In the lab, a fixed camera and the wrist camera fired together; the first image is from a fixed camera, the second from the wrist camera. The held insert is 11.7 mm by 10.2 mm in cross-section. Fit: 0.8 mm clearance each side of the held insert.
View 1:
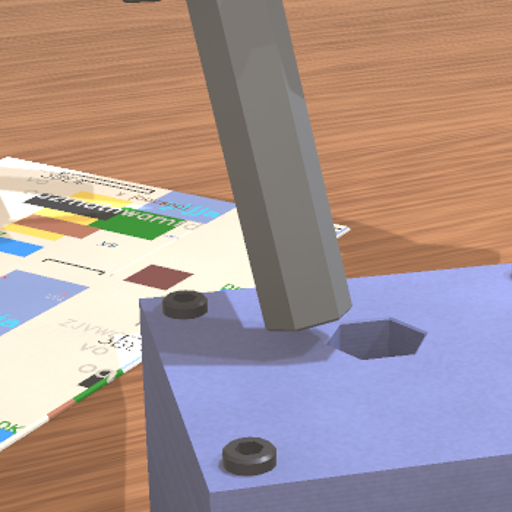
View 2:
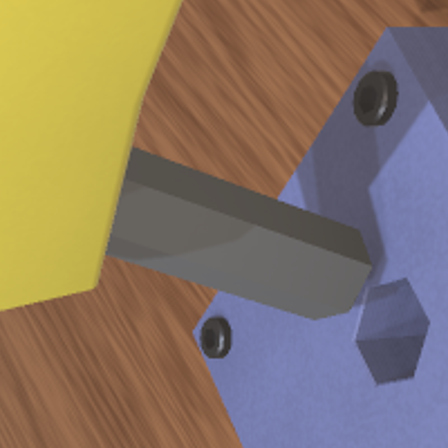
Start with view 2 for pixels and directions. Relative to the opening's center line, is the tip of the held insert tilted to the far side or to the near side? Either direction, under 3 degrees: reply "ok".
Far side
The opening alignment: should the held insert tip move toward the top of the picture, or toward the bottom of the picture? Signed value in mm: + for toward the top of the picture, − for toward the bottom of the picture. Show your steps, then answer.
Tip at [338, 276], opening at [389, 332]
Gap along the axis ≈ 3.4 mm
Pushed straight in, it lands at [361, 275]
Its miss has a component of 59.3 px toward the top of the picture
Scale that way ≈ 8.31 px/mm
Offset = 59.3 / 8.31 = 7.1 mm
Answer: -7.1
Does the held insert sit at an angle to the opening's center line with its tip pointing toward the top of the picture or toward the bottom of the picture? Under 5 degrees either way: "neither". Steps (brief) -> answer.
Tip at [338, 276]
30 mm back along its center line: [147, 211]
If it were straight, that would be at [127, 290]
The difference has a component of 76.7 px toward the top of the picture
At about 9.07 px/mm, that's 76.7 / 9.07 = 8.5 mm
Its back end leans asin(8.5 / 30) = 16° that way, so its tip points toward the bottom of the picture
Answer: Down
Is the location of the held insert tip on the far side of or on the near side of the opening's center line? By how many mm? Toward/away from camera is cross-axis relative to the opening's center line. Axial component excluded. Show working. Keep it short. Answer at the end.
View 2: tip at [338, 276], opening at [389, 332]
View 1: tip at [310, 320], opening at [376, 337]
Let g be the gap along the axis, d the offset away from view 2's camera, and s the offset downward in view 2
s ≈ -7.1 mm
In view 2 it looks 5.9 mm out along the axis: 0.76 g + 0.64 d + 0.02 s = 5.9
In view 1 it looks 2.2 mm out along the axis: 0.91 g - 0.39 d - 0.16 s = 2.2
Solving: g = 3.5 mm, d = 5.3 mm
Answer: Far side, 5.3 mm
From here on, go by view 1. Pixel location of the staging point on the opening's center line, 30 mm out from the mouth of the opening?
[378, 118]
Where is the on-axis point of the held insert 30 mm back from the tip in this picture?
[256, 92]
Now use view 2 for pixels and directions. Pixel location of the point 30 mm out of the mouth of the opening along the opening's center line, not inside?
[178, 350]
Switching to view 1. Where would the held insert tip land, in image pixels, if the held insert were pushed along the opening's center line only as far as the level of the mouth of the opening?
[310, 344]
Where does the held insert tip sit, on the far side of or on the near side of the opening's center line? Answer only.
Near side
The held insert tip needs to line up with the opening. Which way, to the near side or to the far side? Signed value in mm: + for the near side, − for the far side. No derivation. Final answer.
-2.1
